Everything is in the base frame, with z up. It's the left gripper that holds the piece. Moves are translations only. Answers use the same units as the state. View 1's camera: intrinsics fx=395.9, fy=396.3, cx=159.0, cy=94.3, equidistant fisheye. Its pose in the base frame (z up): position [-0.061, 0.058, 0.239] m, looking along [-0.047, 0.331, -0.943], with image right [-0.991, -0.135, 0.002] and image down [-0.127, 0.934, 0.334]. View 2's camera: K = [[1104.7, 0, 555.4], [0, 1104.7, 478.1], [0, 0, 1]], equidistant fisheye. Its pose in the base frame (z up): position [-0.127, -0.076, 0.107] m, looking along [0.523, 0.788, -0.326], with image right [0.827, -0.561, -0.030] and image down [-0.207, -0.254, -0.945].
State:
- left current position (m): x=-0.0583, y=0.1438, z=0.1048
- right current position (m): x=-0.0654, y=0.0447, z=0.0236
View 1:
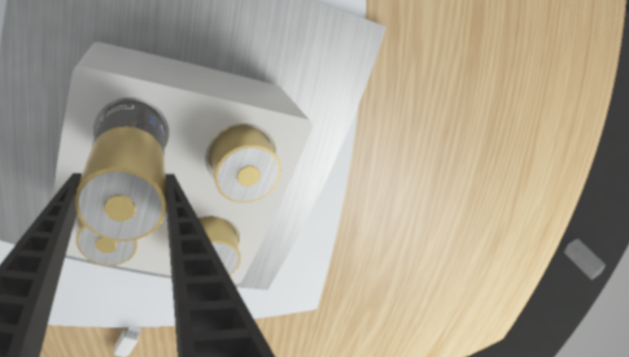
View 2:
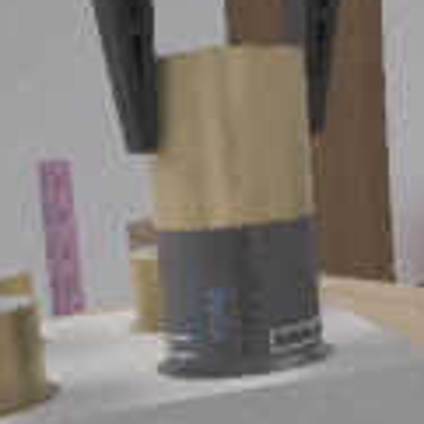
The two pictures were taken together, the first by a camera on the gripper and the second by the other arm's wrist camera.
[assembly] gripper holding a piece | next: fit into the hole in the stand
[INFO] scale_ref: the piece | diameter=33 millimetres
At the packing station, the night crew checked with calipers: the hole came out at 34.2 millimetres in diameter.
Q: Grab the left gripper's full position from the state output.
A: x=-0.0583, y=0.1438, z=0.1048
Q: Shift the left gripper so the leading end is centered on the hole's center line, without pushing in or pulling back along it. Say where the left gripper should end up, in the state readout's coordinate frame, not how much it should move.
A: x=-0.0583, y=0.1438, z=0.1048
